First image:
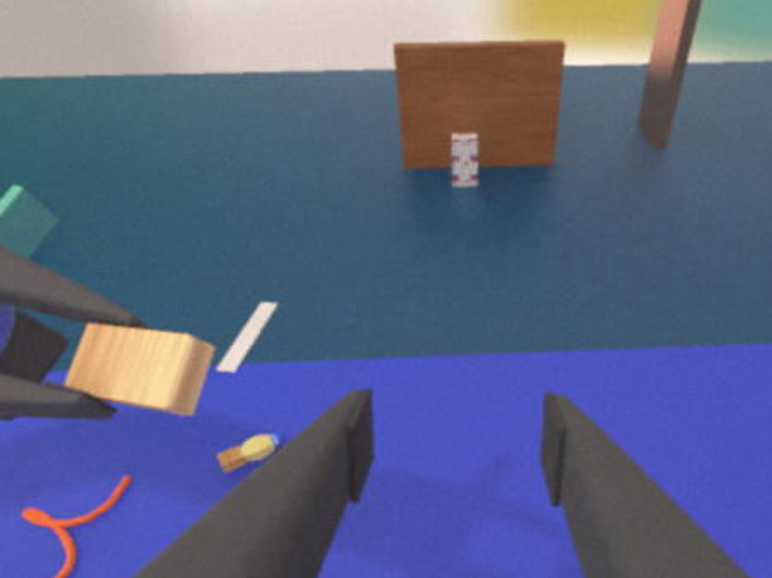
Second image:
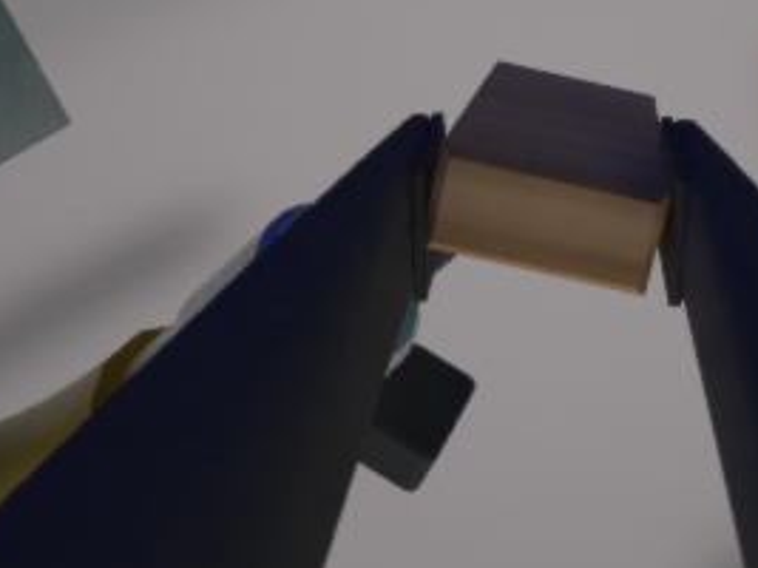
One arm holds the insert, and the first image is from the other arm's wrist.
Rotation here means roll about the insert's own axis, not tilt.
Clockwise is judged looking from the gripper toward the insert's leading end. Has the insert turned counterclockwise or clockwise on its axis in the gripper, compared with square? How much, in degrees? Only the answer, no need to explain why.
Clockwise, 11°
